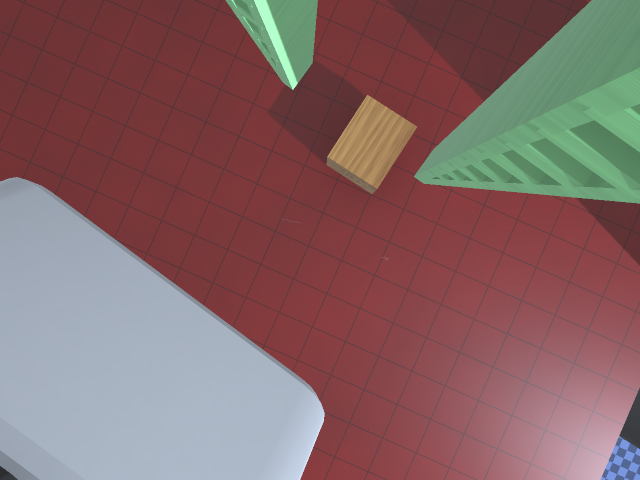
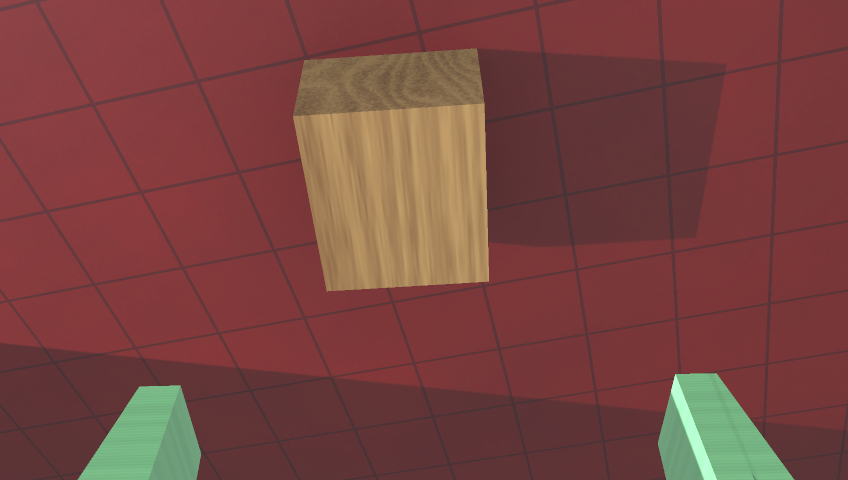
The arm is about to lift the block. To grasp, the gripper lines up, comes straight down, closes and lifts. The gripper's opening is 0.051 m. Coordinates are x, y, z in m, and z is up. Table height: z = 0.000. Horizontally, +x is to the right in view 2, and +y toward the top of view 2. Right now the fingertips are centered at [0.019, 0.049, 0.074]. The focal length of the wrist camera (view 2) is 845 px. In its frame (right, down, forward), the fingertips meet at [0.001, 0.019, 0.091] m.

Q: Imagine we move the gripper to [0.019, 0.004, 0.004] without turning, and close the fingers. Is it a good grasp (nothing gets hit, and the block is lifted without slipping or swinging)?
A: No

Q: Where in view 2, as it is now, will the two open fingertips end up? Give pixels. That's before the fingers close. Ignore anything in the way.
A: [296, 287] and [544, 281]

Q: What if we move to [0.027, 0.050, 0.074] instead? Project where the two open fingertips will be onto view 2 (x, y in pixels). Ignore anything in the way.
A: [265, 418] and [740, 407]
